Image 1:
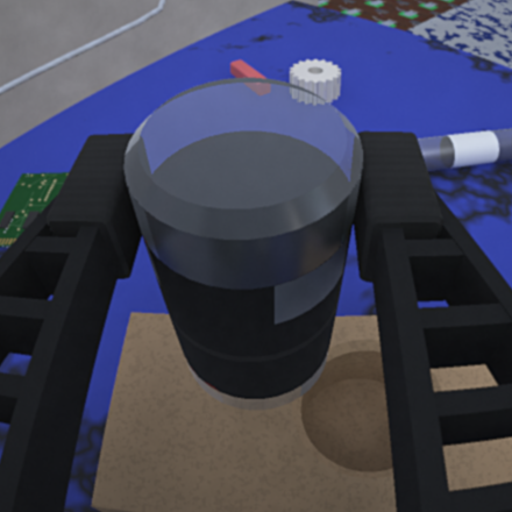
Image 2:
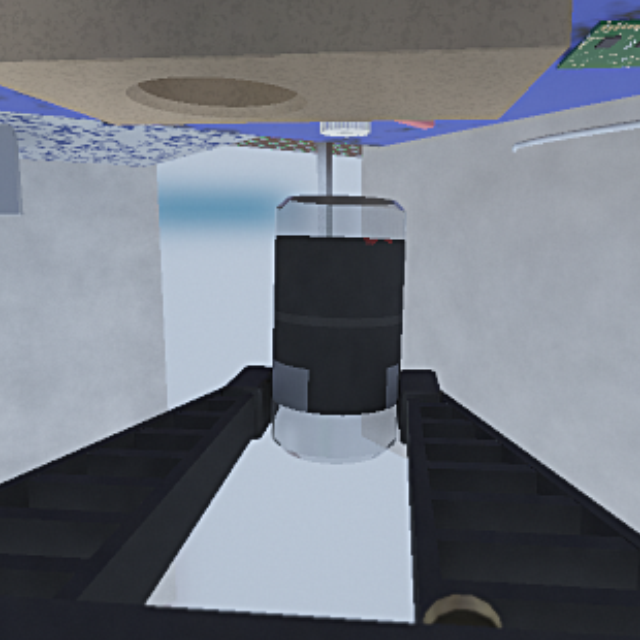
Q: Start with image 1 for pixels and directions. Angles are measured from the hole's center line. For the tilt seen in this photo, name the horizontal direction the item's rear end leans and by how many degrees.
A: Right, 2°

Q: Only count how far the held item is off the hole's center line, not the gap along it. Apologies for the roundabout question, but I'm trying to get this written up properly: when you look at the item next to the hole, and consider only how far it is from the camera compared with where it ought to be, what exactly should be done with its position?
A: Move it closer to the camera

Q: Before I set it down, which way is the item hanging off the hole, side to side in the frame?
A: Left

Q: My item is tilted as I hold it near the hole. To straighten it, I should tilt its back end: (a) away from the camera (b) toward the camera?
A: a
